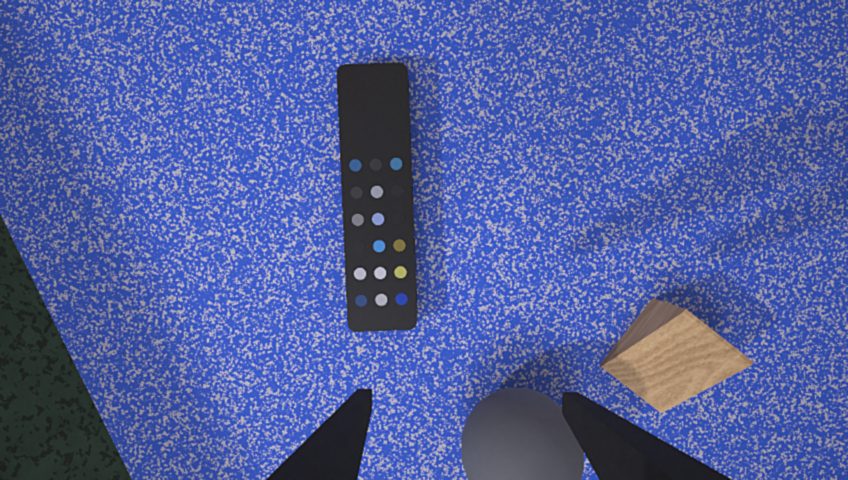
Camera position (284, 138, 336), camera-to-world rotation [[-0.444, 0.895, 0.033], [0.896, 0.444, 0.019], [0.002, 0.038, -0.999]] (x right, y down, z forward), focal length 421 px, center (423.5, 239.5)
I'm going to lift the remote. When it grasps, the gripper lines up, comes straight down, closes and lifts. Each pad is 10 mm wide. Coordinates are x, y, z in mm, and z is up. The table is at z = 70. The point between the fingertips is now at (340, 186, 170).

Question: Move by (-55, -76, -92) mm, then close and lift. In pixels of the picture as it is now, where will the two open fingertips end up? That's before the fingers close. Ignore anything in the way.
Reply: (318, 203) and (443, 205)

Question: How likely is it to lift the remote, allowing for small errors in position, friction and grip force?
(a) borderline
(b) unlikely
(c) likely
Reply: c

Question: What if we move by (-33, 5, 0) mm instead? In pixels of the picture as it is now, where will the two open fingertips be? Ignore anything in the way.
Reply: (419, 331) and (610, 334)

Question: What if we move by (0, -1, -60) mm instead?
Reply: (383, 352) and (523, 354)

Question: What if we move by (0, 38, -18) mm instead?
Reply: (454, 419) and (625, 422)

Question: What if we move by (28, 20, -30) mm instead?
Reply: (391, 443) and (551, 446)

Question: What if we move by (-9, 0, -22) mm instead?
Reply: (386, 361) and (555, 364)

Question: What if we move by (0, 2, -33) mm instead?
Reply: (384, 371) and (542, 374)

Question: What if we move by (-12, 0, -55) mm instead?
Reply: (394, 336) and (537, 339)

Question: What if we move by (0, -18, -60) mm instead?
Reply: (356, 338) and (496, 340)
